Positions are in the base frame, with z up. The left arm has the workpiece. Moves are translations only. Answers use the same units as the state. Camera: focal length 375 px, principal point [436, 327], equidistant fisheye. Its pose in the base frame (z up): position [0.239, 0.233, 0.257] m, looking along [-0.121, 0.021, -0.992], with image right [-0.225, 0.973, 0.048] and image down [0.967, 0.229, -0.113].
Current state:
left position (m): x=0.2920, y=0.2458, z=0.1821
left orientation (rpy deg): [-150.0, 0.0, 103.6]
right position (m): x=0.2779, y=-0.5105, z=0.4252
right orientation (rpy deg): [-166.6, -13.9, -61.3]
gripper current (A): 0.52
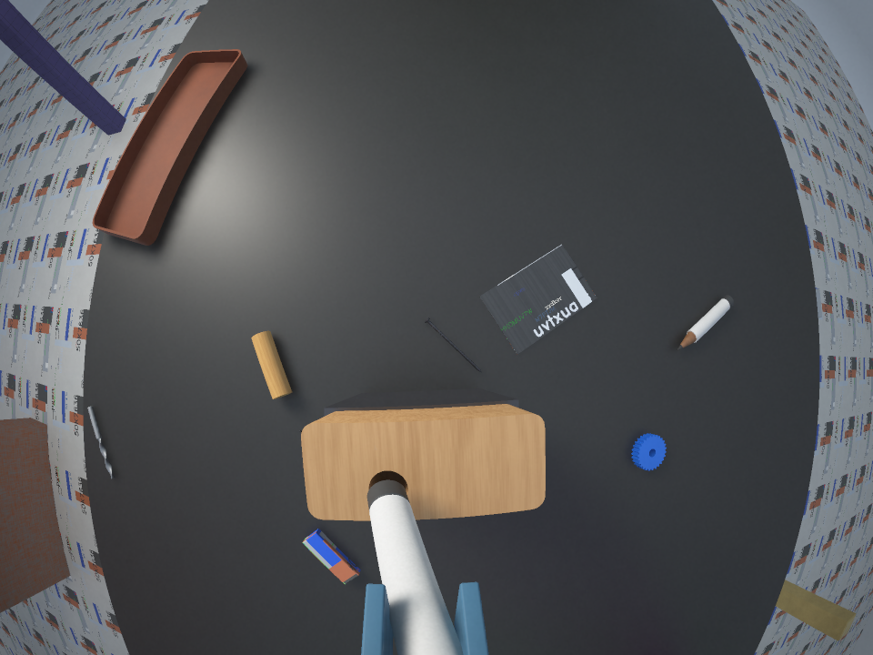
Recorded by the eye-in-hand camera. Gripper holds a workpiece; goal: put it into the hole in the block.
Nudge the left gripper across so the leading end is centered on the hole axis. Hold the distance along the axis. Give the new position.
x=0.2921, y=0.2460, z=0.1821
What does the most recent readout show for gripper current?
0.52 A
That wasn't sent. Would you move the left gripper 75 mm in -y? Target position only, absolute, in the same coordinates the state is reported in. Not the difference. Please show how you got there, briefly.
Now at x=0.2920, y=0.2458, z=0.1821
Move by x=0.0000, y=-0.0750, z=0.0000
x: 0.2920 + 0.0000 = 0.2920
y: 0.2458 - 0.0750 = 0.1708
z: 0.1821 + 0.0000 = 0.1821
So: x=0.2920, y=0.1708, z=0.1821
